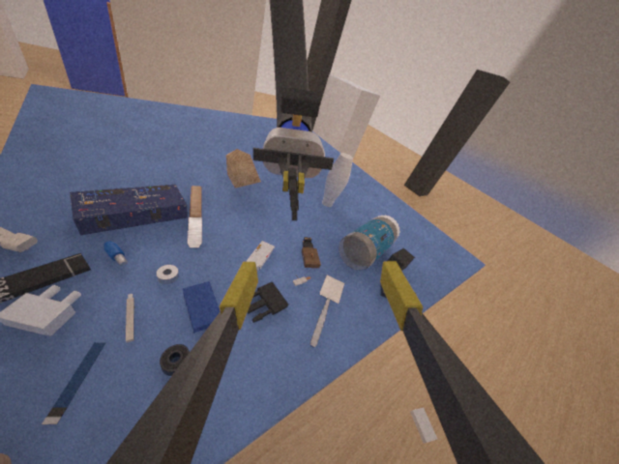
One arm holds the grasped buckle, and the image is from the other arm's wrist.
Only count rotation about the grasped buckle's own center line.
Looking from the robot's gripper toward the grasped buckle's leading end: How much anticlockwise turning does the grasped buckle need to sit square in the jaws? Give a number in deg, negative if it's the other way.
10
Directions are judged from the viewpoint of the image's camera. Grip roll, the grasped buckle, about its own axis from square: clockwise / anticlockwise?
anticlockwise
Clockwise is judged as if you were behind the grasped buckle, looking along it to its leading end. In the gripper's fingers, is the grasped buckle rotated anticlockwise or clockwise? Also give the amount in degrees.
clockwise, 10 degrees
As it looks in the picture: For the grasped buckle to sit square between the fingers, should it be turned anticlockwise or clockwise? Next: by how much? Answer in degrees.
clockwise, 10 degrees
